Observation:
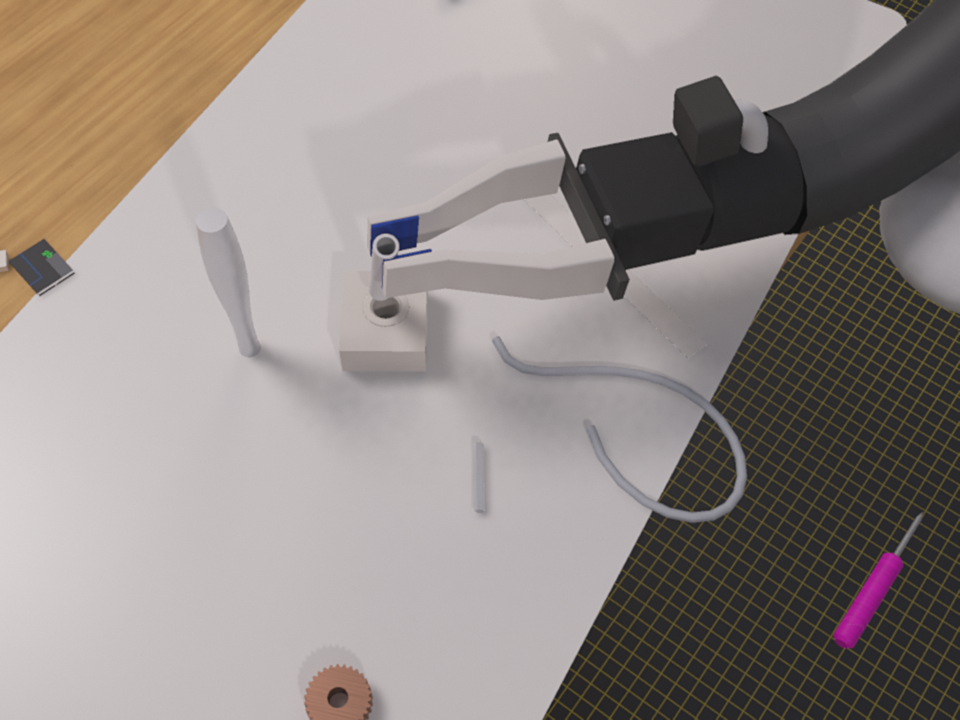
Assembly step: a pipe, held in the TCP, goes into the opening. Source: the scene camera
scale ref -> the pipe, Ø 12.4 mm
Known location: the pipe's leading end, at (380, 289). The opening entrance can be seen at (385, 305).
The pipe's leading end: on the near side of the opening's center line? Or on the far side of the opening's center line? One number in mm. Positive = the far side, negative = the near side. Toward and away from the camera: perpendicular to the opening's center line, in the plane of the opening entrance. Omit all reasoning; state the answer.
+2.5
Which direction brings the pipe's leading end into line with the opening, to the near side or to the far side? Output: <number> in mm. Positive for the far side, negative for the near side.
-2.5
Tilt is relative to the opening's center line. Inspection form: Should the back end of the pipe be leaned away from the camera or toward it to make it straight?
The back end should be leaned 19° away from the camera.
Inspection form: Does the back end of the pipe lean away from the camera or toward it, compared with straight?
The back end leans 19° toward the camera.
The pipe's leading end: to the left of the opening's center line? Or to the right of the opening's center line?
left
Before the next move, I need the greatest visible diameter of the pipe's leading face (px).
23 px
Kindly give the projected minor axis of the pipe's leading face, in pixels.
22 px
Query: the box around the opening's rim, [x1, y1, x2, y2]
[372, 294, 399, 317]
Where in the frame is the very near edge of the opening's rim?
(387, 317)
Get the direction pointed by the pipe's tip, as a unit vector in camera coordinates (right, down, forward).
[-0.12, 0.21, 0.97]
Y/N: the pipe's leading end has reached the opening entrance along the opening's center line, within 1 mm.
no
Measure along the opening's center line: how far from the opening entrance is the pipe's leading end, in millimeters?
12.7 mm
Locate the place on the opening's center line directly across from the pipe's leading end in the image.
(384, 292)
